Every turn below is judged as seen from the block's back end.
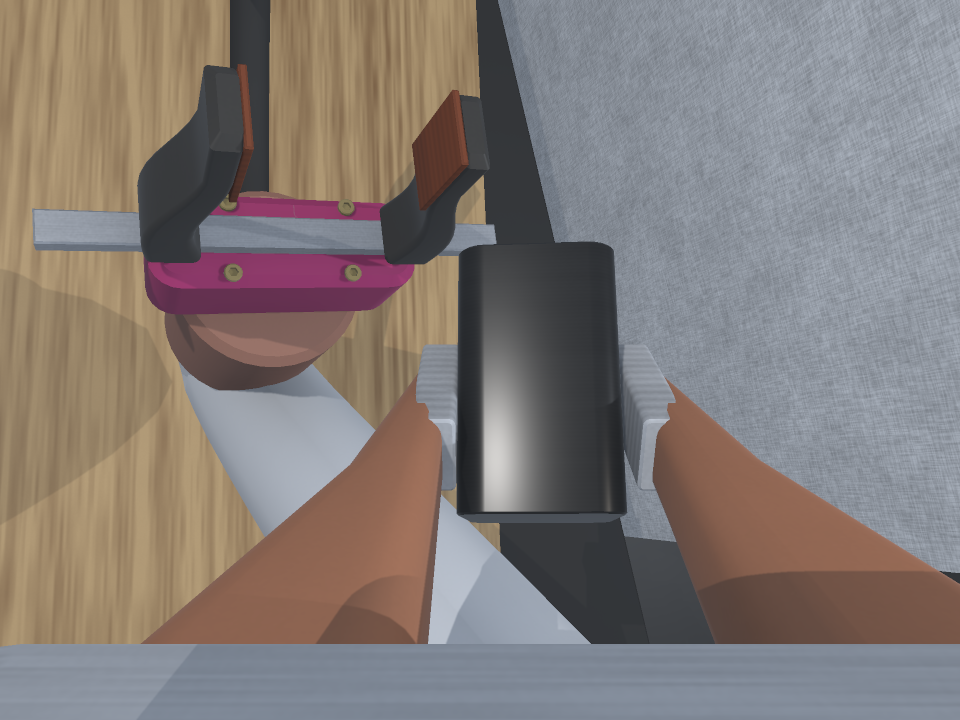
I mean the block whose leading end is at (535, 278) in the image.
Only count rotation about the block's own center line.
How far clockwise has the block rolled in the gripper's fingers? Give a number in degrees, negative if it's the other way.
-4
